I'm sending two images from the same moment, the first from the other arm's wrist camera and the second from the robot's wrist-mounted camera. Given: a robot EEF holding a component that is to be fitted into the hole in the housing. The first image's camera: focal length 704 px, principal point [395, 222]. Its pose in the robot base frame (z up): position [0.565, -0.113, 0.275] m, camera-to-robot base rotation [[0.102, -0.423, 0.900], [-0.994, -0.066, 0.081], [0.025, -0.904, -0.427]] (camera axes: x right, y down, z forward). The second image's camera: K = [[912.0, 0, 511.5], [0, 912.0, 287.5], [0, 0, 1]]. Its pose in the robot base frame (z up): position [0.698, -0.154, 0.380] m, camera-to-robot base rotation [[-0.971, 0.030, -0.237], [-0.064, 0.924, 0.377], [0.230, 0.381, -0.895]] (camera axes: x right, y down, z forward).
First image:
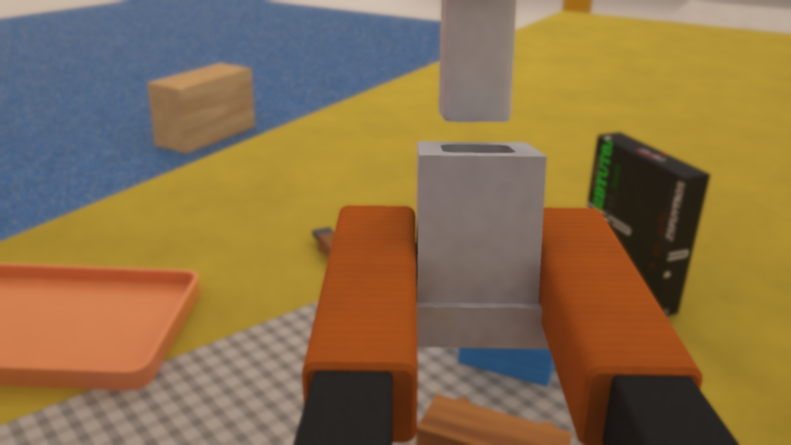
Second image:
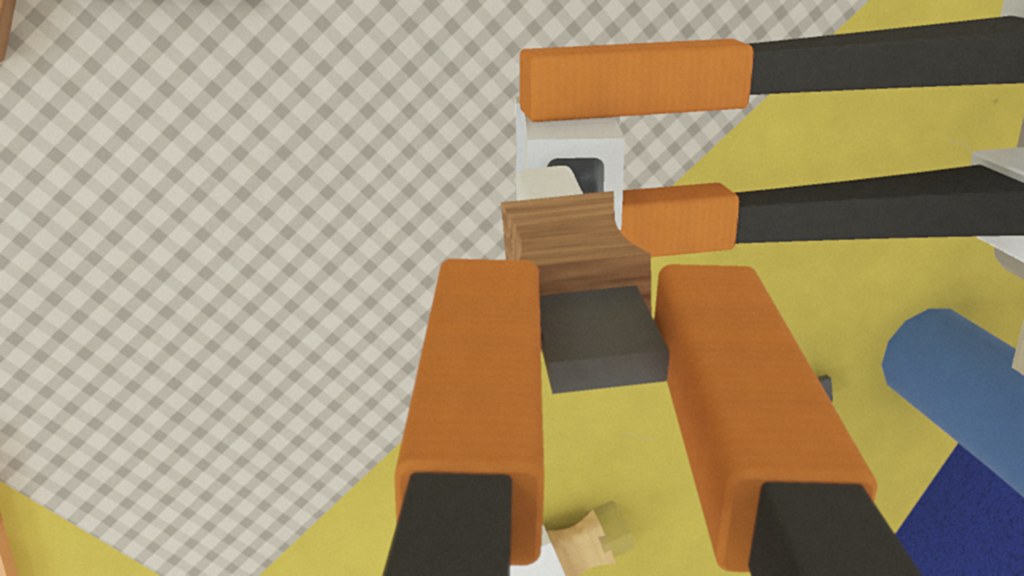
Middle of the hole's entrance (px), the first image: [476, 148]
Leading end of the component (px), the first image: [473, 117]
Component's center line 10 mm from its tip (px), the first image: [476, 41]
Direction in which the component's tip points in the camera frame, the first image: [0.00, 0.96, 0.29]
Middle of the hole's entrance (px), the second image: [575, 185]
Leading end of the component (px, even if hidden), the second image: [544, 194]
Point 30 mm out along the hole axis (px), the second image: [592, 257]
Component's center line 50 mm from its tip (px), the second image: [599, 343]
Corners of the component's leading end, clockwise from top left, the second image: [516, 170], [570, 165], [573, 216], [520, 222]
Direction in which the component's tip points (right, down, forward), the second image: [-0.09, -0.41, 0.91]
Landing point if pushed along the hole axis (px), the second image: [543, 186]
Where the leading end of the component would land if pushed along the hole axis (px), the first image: [472, 144]

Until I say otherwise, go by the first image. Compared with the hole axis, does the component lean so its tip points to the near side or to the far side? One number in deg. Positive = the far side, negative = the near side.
4

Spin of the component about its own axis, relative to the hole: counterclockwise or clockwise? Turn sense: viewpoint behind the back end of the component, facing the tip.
Counterclockwise

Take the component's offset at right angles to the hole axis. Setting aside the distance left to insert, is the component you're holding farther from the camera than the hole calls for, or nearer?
Farther

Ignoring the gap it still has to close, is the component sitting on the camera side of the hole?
No

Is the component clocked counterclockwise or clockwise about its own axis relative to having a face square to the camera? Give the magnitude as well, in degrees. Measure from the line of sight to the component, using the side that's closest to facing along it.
Counterclockwise, 9 deg

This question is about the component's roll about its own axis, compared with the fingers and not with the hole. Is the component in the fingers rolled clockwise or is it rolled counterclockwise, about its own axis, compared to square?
Counterclockwise
